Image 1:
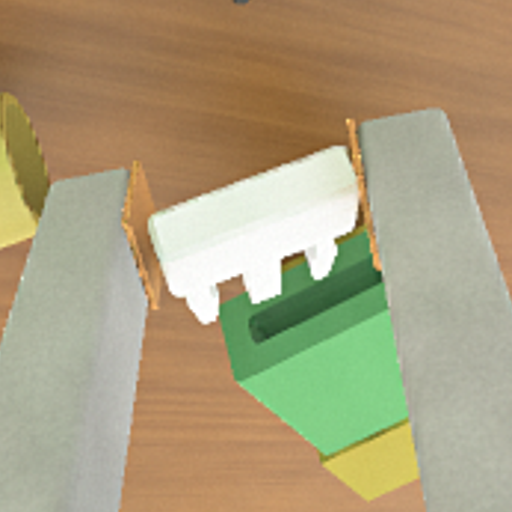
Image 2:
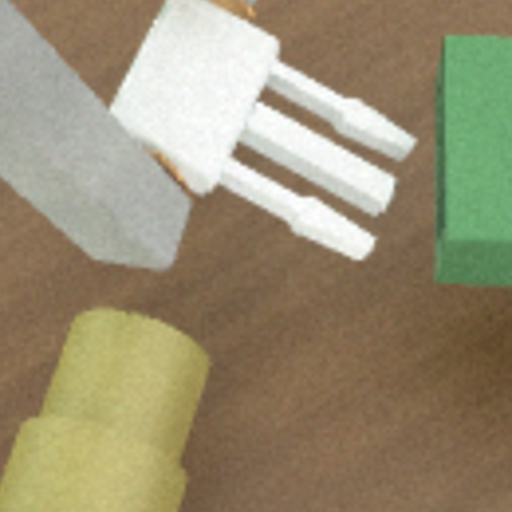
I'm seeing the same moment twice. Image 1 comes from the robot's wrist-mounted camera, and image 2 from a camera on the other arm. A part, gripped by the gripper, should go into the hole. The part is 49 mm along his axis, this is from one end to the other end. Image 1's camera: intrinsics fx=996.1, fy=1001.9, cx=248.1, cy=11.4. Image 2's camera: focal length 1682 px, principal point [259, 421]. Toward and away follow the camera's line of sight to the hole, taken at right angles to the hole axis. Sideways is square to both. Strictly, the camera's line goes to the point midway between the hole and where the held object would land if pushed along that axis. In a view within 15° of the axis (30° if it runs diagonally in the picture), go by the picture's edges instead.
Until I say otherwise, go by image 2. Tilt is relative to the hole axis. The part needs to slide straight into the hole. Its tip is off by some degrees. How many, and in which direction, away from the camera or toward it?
7 degrees, away from the camera.

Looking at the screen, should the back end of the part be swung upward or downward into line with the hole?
downward

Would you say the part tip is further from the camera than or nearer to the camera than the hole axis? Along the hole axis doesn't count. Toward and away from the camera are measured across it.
nearer

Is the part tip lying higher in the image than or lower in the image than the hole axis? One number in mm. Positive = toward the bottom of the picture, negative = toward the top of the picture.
7

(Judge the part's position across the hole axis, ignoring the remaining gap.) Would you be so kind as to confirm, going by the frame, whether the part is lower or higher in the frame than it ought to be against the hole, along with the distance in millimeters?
Lower, 7 mm

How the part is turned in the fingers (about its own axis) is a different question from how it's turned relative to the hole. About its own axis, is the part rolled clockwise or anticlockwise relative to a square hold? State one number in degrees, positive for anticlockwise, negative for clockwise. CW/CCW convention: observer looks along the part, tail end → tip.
13

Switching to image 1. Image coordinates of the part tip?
[262, 287]

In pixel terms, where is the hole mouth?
[317, 298]

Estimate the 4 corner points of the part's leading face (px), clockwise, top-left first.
[194, 300], [319, 251], [328, 275], [203, 324]

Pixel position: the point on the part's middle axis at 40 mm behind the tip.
[257, 219]

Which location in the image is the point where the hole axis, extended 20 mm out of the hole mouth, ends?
[272, 250]

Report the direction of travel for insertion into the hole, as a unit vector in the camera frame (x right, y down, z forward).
[0.44, 0.61, 0.66]

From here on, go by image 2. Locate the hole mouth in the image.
[440, 158]

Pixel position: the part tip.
[388, 199]

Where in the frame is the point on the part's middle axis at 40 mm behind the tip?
[182, 84]

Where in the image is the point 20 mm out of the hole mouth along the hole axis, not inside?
[323, 154]

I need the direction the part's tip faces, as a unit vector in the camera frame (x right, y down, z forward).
[0.87, 0.46, 0.17]

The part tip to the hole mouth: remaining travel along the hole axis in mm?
9 mm

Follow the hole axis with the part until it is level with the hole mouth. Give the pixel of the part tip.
[439, 201]

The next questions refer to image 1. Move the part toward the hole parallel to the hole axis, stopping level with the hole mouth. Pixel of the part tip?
[281, 307]
